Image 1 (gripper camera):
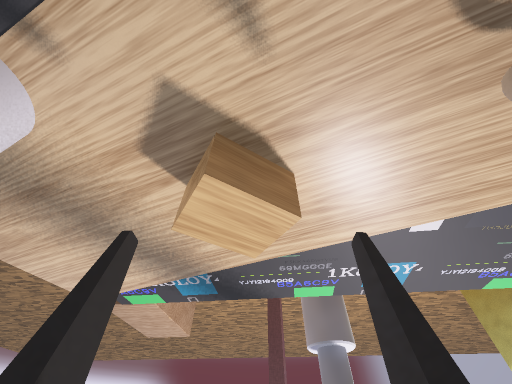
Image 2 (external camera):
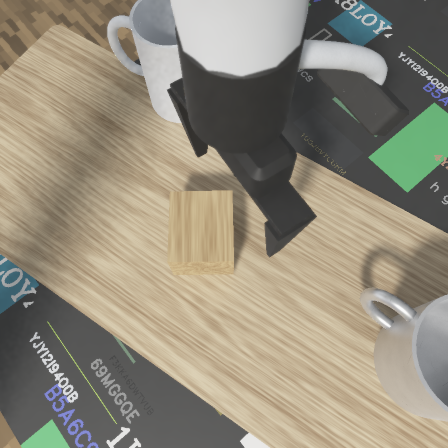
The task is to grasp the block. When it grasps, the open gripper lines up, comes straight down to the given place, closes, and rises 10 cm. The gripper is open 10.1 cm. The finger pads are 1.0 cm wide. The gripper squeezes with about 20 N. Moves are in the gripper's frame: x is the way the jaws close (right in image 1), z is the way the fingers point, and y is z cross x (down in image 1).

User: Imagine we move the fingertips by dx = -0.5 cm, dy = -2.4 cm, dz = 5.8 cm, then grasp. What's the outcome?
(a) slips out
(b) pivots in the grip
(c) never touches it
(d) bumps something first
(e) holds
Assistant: c

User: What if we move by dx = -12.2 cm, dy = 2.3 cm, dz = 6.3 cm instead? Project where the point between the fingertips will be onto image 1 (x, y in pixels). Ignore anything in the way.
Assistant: (84, 183)

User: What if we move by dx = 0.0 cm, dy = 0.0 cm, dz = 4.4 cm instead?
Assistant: (247, 176)

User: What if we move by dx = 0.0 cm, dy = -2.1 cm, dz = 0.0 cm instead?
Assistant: (241, 204)

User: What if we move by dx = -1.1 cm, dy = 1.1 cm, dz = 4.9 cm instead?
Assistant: (231, 184)

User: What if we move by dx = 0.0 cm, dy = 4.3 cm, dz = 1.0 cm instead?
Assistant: (247, 264)

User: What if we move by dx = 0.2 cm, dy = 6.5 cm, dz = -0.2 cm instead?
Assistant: (250, 299)

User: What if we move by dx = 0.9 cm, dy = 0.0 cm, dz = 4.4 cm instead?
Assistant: (261, 177)
